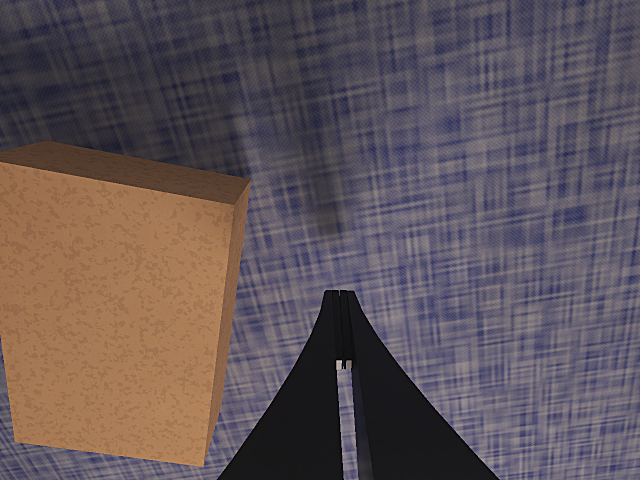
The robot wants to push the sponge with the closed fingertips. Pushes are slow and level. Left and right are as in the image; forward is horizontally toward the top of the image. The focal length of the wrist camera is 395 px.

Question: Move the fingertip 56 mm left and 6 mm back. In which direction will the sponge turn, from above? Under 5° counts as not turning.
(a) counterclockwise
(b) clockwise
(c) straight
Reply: c
